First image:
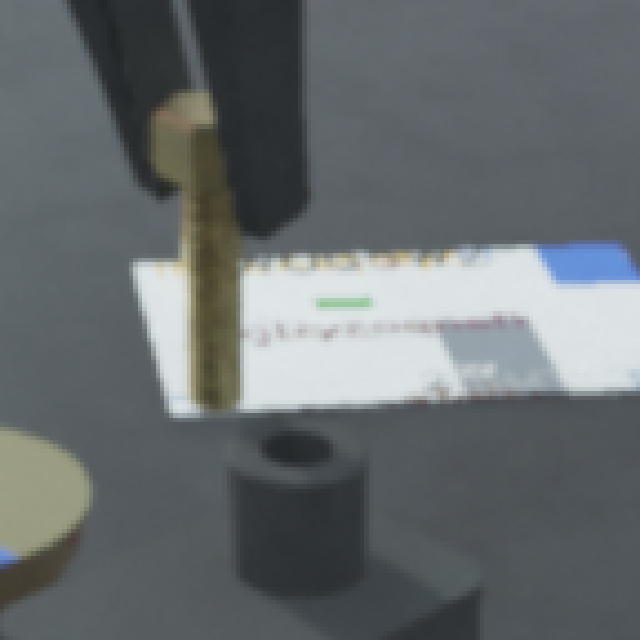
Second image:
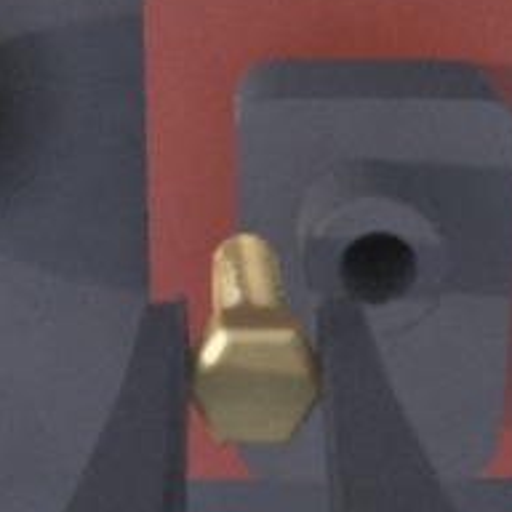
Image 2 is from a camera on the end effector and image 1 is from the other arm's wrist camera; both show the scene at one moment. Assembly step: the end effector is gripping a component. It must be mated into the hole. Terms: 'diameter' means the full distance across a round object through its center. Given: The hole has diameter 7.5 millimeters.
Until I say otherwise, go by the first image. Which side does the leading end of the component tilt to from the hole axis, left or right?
Left
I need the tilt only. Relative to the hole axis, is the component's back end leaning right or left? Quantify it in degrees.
2° right
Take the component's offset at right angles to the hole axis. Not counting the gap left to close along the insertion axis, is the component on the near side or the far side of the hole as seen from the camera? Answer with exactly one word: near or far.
far
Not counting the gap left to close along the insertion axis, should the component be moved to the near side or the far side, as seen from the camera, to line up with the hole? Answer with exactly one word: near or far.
near
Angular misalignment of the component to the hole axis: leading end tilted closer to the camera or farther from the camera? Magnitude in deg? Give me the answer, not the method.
0°
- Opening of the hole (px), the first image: [297, 448]
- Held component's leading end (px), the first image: [215, 400]
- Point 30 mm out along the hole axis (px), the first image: [290, 143]
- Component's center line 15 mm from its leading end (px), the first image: [213, 257]
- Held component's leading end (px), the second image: [245, 263]
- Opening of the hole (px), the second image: [378, 268]
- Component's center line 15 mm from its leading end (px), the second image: [249, 322]
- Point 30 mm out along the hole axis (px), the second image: [415, 412]
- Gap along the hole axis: 0.2 mm
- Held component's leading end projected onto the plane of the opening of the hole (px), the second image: [245, 262]
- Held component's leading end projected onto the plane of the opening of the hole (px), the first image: [215, 402]
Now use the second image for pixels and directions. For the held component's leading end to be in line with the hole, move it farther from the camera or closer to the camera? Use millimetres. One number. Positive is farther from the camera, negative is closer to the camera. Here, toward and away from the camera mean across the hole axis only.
2.5
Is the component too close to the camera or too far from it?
Too close
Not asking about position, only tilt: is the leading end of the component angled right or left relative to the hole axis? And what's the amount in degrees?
1° left
